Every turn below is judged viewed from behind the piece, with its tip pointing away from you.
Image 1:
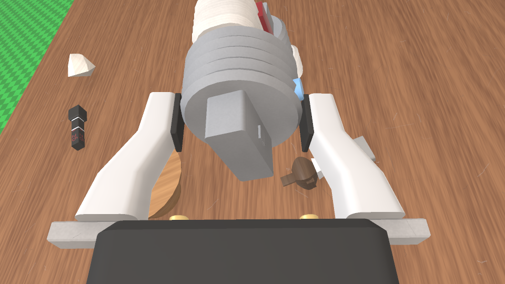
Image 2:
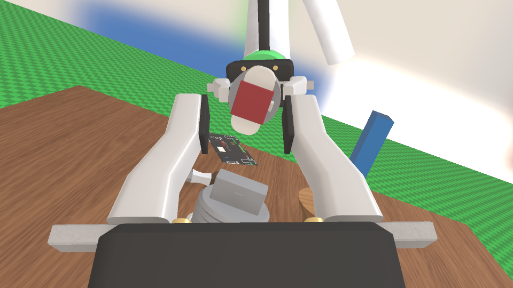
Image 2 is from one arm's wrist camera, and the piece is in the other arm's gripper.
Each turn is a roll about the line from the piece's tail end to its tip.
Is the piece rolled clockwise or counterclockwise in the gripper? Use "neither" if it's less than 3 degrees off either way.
counterclockwise
